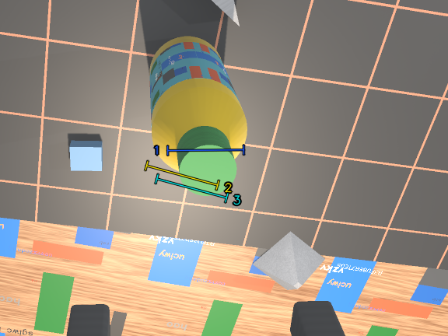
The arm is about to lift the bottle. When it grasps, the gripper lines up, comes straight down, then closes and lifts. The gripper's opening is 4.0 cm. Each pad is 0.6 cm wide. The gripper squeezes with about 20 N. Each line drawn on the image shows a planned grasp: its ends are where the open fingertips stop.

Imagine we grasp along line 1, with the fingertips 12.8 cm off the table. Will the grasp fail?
No.
